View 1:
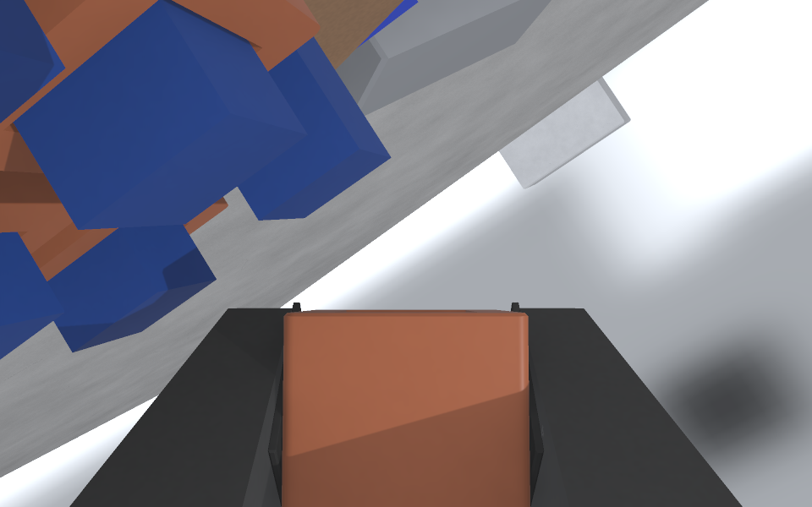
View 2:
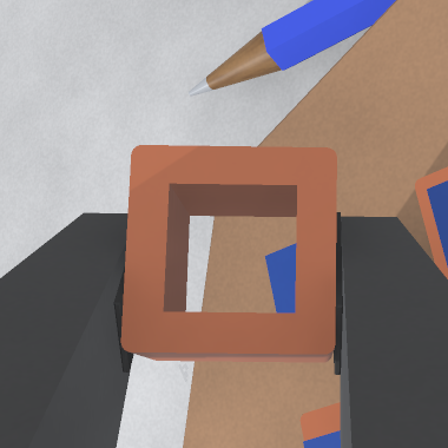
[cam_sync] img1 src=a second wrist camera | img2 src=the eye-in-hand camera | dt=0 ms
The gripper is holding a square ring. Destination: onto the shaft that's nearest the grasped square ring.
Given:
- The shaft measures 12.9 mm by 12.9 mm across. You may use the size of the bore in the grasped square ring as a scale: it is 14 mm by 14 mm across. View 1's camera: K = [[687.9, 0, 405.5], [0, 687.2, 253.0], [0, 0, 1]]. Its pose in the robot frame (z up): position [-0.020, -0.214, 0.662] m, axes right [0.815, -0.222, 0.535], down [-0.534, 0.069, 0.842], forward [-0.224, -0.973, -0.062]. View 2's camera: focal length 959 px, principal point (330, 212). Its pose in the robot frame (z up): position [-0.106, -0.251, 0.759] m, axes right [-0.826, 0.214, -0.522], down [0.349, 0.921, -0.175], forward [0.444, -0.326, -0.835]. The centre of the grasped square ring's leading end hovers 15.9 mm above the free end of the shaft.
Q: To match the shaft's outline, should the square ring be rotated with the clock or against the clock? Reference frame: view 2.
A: against

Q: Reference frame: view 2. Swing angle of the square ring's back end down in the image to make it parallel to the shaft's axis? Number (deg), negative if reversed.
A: 7

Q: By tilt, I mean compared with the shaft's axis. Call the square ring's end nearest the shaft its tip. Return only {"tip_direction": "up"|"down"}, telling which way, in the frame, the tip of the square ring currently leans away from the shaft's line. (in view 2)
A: {"tip_direction": "down"}

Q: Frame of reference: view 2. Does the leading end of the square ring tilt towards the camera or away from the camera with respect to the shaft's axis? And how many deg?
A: 32 deg away

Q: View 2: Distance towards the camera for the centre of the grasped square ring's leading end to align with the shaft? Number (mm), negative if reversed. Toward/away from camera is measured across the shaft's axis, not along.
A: -0.2

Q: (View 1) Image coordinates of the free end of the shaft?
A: (329, 187)

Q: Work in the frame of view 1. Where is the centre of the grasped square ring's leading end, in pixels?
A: (405, 311)

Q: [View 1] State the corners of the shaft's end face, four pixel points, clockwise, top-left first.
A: (258, 220), (359, 148), (391, 157), (304, 218)

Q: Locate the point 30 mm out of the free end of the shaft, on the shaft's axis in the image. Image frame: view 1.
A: (477, 421)

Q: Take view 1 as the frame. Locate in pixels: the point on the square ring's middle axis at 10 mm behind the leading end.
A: (405, 404)

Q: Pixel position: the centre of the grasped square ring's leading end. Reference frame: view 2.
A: (243, 270)

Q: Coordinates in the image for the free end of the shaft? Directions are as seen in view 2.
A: (310, 283)

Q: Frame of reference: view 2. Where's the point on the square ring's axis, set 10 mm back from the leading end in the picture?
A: (236, 258)

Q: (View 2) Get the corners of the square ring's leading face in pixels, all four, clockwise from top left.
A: (157, 182), (334, 184), (332, 362), (148, 360)

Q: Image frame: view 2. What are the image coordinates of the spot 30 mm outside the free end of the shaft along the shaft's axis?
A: (168, 254)

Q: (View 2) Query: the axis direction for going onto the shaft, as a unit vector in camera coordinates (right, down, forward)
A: [0.52, 0.17, 0.83]

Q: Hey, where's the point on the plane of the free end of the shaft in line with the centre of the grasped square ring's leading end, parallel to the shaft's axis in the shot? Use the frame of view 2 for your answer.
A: (311, 285)

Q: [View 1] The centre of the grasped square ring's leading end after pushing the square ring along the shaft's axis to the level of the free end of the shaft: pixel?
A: (327, 187)
